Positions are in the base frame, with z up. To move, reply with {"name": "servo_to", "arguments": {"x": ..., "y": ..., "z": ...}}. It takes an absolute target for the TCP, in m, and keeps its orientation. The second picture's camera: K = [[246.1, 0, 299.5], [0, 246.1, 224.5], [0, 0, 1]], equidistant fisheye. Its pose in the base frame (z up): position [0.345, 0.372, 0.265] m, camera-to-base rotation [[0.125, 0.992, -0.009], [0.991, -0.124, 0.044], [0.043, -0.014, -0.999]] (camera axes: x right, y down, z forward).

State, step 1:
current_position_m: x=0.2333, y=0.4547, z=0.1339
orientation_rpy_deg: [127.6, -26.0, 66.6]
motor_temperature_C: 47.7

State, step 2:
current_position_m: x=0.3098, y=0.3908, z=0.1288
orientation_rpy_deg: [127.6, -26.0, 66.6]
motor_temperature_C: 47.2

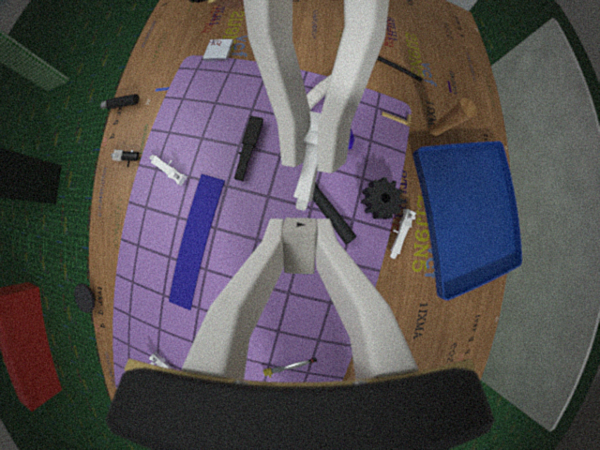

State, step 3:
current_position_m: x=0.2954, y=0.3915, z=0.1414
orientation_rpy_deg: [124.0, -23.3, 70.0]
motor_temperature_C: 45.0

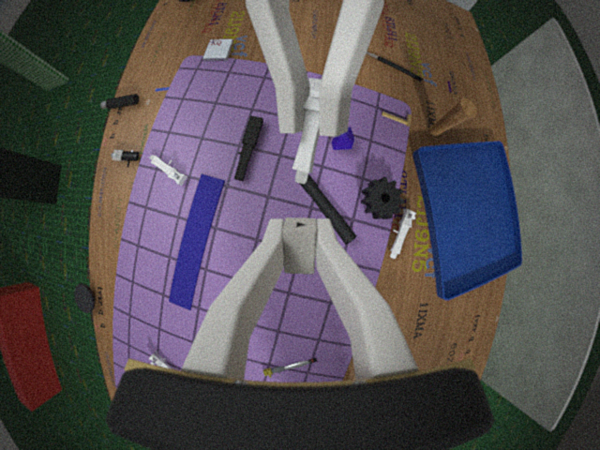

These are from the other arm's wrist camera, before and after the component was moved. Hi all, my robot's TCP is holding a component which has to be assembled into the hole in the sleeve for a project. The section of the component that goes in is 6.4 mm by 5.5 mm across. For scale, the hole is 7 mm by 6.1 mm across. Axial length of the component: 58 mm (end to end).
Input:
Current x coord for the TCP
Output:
0.2954
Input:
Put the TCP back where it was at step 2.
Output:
{"name": "servo_to", "arguments": {"x": 0.3098, "y": 0.3908, "z": 0.1288}}
